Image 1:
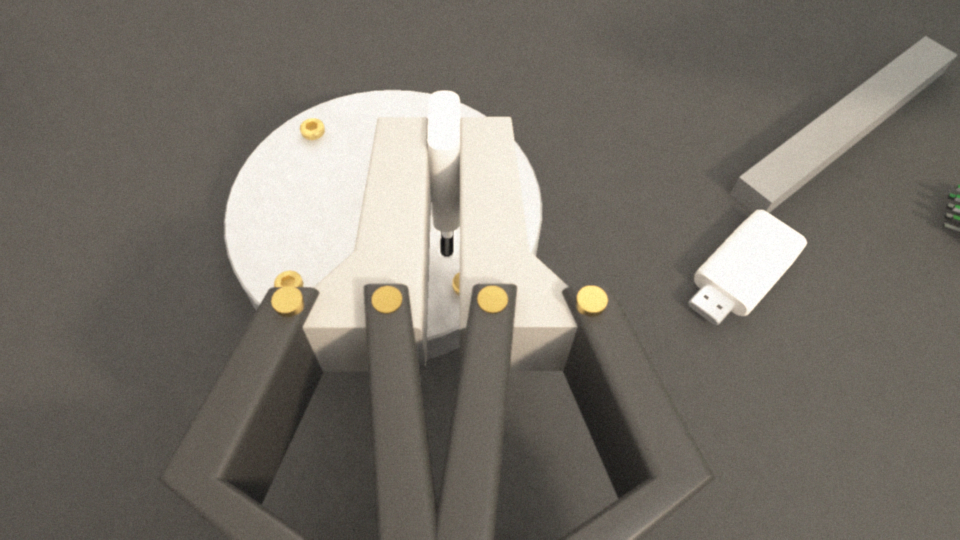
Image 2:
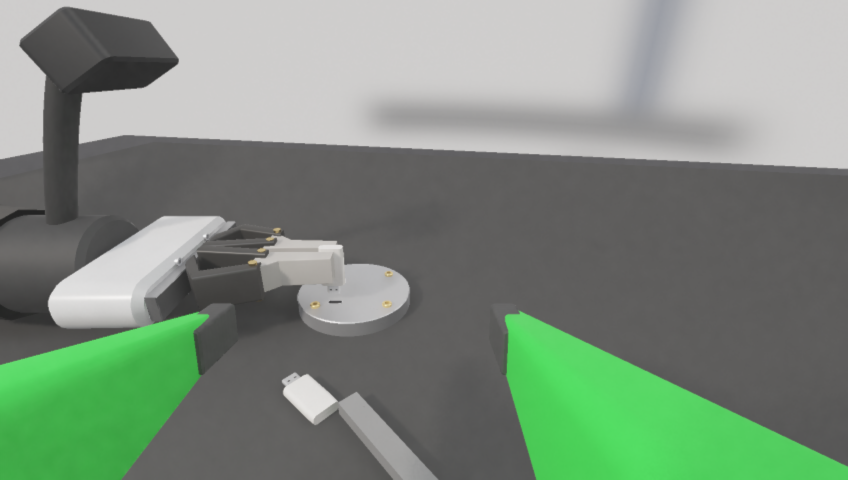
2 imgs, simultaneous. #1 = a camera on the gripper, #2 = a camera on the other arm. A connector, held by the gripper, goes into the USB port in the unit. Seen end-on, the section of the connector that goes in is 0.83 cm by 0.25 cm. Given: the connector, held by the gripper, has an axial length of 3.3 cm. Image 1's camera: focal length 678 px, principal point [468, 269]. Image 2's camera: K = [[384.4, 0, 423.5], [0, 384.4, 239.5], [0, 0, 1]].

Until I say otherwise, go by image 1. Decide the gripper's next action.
It's lined up and straight, so slide it straight in.
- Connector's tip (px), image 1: [447, 223]
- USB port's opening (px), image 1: [447, 240]
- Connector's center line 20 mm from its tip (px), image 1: [445, 165]
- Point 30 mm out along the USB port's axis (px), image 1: [443, 155]
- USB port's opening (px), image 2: [335, 301]
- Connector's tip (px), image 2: [334, 292]
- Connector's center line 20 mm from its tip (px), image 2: [332, 265]
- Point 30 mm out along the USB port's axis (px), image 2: [331, 261]
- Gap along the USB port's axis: 7.1 mm
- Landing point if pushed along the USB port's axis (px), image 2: [335, 302]
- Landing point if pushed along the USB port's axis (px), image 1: [448, 240]
